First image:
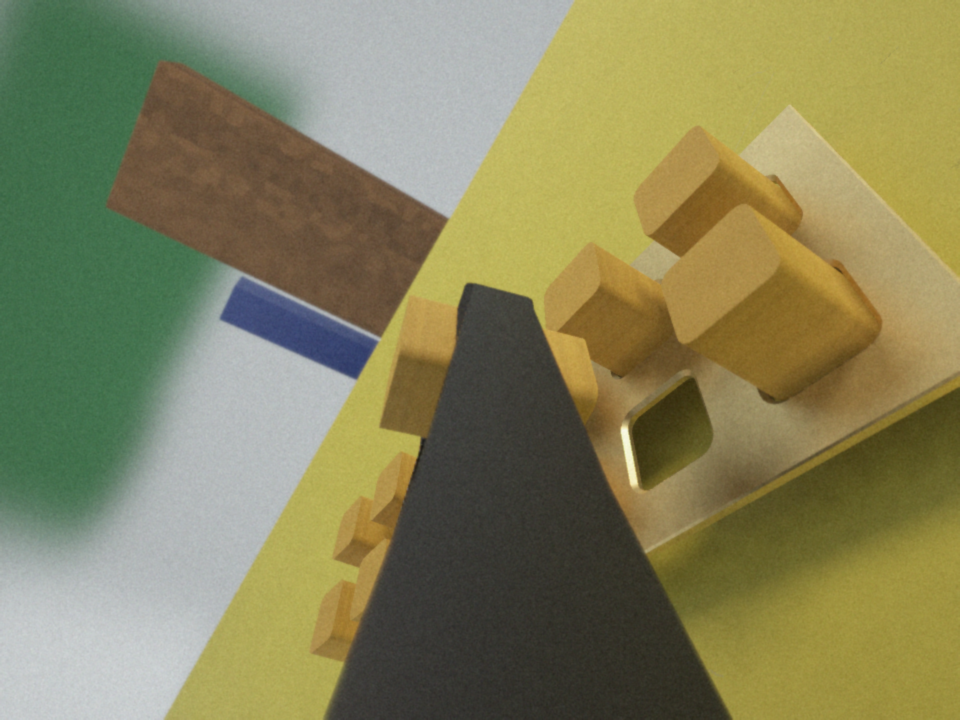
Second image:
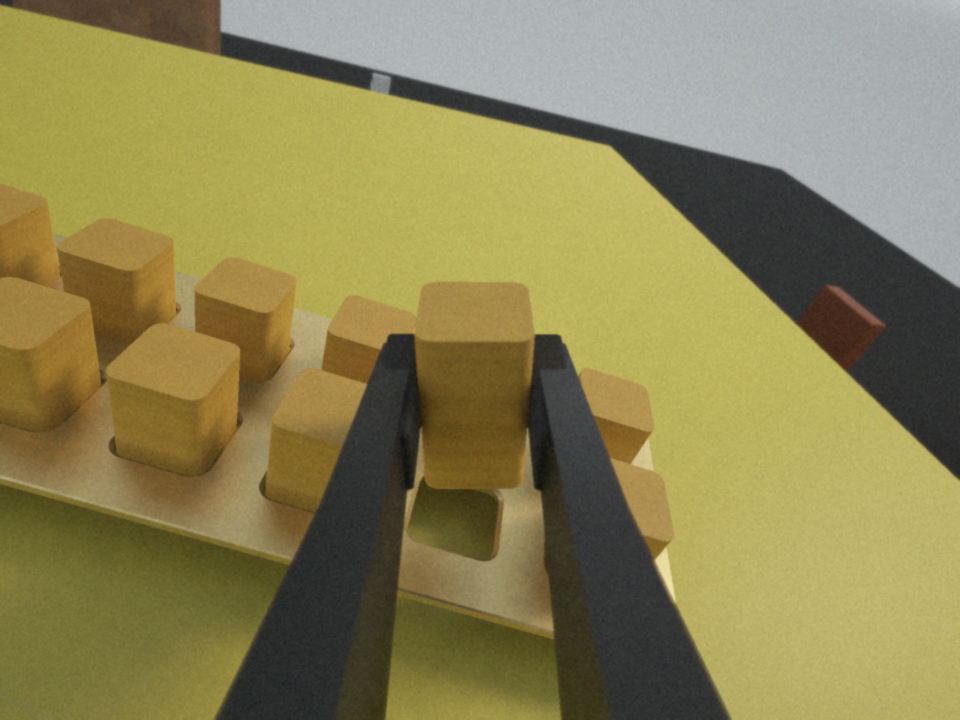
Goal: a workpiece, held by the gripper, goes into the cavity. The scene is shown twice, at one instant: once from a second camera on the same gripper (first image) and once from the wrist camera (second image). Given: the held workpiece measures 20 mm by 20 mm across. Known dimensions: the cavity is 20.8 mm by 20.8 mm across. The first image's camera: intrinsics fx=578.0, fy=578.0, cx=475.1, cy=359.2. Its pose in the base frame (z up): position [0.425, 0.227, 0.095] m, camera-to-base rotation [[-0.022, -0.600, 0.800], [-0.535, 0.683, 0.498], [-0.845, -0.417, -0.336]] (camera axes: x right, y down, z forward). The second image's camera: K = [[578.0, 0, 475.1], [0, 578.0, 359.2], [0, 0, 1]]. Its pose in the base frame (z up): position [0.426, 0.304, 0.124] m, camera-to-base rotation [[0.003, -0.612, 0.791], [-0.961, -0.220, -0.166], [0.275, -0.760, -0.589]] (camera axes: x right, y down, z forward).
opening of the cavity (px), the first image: (662, 430)
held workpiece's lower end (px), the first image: (571, 401)
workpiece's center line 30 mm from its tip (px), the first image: (423, 366)
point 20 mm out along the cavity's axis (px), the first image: (589, 393)
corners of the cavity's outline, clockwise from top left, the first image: (622, 419), (688, 367), (713, 443), (636, 494)
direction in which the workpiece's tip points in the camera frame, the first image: [0.96, 0.23, 0.17]
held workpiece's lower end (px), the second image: (474, 452)
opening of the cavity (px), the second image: (456, 512)
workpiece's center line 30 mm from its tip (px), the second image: (474, 335)
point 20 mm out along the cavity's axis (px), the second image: (479, 456)
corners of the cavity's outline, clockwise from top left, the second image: (423, 468), (501, 491), (493, 561), (405, 535)
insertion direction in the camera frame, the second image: [-0.28, 0.76, 0.59]
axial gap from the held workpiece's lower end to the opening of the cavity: 23 mm
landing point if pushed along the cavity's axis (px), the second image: (447, 518)
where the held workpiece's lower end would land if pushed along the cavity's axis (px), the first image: (658, 445)
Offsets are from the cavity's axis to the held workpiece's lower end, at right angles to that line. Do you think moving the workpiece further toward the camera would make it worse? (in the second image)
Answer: Yes
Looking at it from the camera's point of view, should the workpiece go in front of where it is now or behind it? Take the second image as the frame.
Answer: behind
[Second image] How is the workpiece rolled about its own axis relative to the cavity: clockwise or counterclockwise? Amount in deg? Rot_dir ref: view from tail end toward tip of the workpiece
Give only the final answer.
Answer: counterclockwise, 7°
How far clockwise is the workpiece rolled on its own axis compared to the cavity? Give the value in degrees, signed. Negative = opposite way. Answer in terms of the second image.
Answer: -7
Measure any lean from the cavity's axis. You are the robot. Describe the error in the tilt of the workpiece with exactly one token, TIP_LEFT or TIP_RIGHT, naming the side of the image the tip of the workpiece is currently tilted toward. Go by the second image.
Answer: TIP_RIGHT
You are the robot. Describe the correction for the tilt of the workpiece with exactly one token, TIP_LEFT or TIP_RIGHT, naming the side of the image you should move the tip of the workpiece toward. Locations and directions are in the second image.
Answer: TIP_LEFT
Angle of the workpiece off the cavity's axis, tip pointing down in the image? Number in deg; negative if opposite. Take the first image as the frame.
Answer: -13
